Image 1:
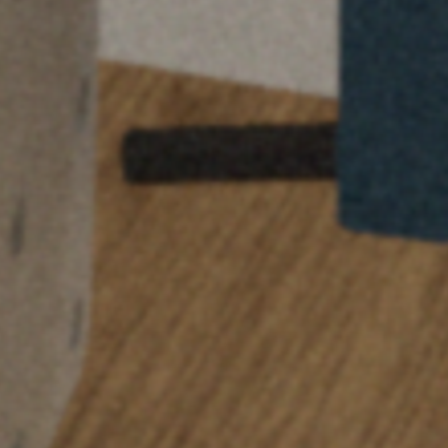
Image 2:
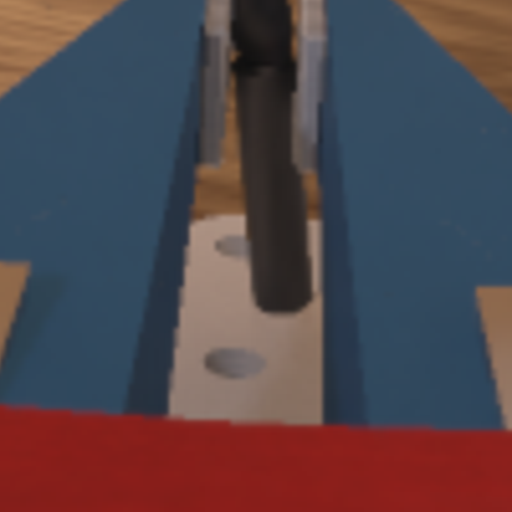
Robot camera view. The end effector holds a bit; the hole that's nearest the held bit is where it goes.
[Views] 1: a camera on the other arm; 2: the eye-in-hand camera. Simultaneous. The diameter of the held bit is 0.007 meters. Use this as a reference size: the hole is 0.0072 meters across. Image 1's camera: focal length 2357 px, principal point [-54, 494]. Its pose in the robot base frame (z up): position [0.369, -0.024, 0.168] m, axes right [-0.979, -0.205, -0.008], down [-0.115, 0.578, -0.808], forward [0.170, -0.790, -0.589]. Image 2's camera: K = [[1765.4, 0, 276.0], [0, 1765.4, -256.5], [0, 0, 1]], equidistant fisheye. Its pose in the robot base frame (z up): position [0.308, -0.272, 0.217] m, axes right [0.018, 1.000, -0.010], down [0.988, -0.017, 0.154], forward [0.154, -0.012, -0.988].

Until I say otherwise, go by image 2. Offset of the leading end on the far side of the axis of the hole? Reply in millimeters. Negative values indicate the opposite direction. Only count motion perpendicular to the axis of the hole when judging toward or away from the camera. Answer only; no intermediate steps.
4

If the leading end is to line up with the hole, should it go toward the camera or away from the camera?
toward

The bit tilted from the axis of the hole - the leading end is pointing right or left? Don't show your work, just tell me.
right

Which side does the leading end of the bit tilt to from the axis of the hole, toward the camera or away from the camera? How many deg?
away, 6°
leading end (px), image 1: [123, 156]
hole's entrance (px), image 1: [83, 104]
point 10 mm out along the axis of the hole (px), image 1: [164, 114]
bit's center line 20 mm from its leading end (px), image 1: [292, 152]
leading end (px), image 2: [283, 302]
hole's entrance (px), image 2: [234, 362]
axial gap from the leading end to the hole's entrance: 6 mm
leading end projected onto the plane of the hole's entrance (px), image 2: [280, 350]
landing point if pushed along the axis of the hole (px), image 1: [72, 150]
